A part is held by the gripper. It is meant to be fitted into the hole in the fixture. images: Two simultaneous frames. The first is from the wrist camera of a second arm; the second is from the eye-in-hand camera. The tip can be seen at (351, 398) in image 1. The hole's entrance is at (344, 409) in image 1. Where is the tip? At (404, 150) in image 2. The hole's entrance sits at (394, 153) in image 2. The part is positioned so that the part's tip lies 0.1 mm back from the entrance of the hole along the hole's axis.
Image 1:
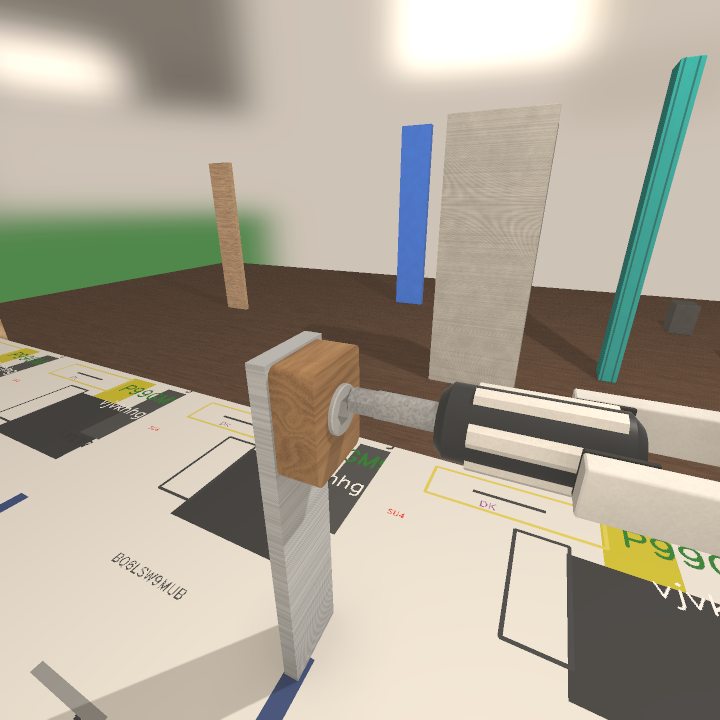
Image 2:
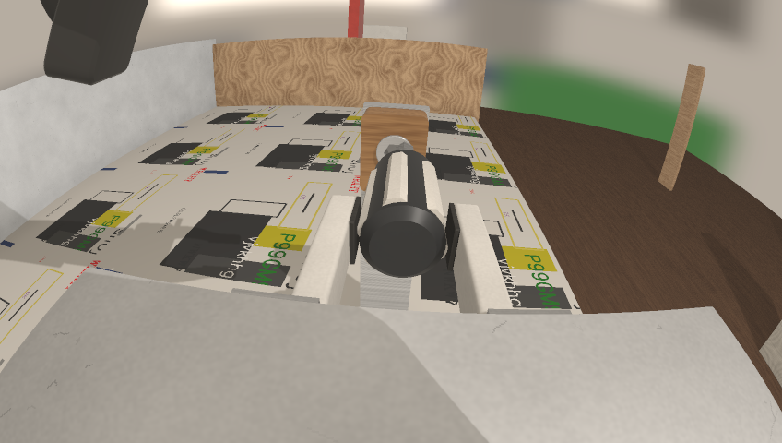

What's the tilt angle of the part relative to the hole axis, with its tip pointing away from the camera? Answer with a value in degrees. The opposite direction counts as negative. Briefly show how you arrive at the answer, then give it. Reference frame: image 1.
If it were straight, the part would be seen about 67° from end-on
It's seen about 67° from end-on
Its back end leans 67 - 67 = 0°
Answer: 0

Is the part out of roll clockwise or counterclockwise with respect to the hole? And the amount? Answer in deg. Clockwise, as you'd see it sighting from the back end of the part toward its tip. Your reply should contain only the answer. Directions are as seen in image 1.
23° clockwise

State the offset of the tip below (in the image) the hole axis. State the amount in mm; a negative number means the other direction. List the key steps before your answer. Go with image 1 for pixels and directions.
Tip at (351, 398), hole at (344, 409)
Gap along the axis ≈ 0.1 mm
Pushed straight in, it lands at (351, 398)
Its miss has a component of 12.2 px up in the image
Scale that way ≈ 2.88 px/mm
Offset = 12.2 / 2.88 = 4.2 mm
Answer: -4.2

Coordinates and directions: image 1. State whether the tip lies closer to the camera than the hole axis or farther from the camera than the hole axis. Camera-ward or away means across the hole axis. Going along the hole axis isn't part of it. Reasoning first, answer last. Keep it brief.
Image 1: tip at (351, 398), hole at (344, 409)
Image 2: tip at (404, 150), hole at (394, 153)
Let g be the gap along the axis, d the offset away from image 1's camera, and s the offset downward in image 1
s ≈ -4.2 mm
In image 1 it looks 1.4 mm out along the axis: 0.92 g + 0.39 d + 0.01 s = 1.4
In image 2 it looks 5.0 mm across the axis (right is positive): 0.87 d - 0.5 s = 5.0
Solving: g = 0.2 mm, d = 3.3 mm
Answer: farther
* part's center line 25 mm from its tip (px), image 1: (419, 413)
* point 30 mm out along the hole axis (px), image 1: (430, 429)
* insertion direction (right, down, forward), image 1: [-0.91, -0.15, 0.38]
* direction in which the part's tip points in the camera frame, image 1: [-0.91, -0.15, 0.38]
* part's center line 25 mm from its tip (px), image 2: (404, 169)
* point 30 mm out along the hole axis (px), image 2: (391, 177)
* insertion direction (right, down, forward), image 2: [0.04, -0.51, 0.86]
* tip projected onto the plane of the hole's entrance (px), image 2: (404, 150)

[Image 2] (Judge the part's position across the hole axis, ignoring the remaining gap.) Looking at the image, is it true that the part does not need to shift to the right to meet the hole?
Yes

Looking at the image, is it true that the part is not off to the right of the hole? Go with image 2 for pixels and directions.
No
